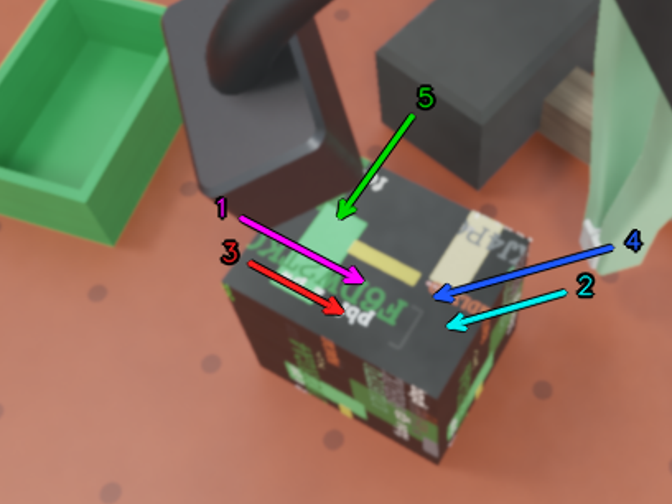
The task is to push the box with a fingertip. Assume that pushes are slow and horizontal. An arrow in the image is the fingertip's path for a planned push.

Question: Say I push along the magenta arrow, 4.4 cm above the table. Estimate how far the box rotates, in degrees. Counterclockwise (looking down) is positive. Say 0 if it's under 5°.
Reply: 0
